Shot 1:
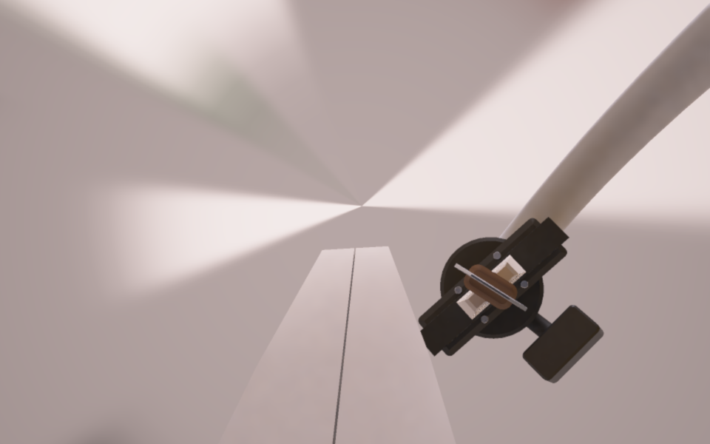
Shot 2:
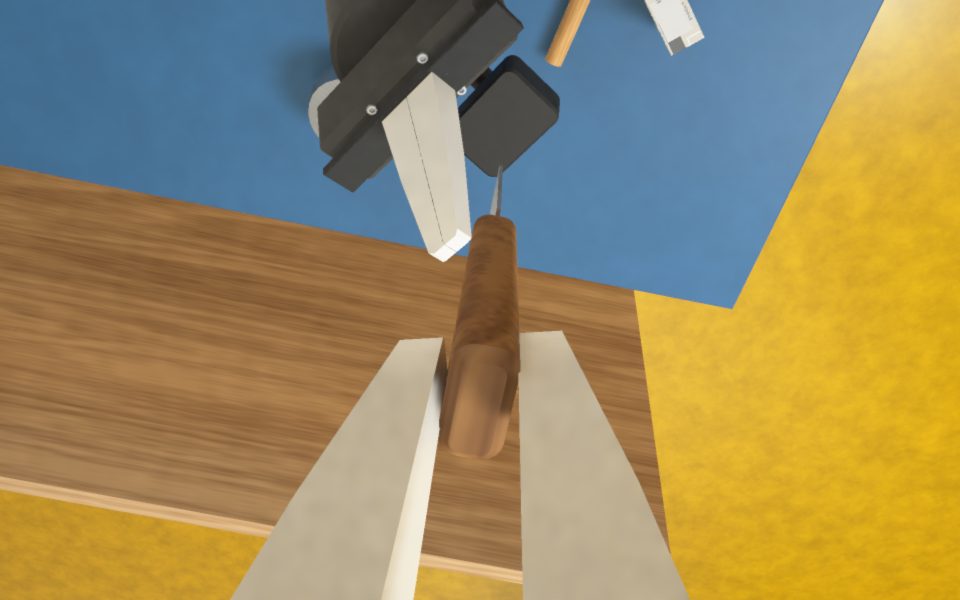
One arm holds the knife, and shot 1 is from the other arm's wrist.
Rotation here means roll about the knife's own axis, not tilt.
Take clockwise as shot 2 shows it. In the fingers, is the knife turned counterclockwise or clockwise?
Clockwise

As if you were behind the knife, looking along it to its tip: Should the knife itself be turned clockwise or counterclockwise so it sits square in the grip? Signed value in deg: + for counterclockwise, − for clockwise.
15

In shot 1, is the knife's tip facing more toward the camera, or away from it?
Toward
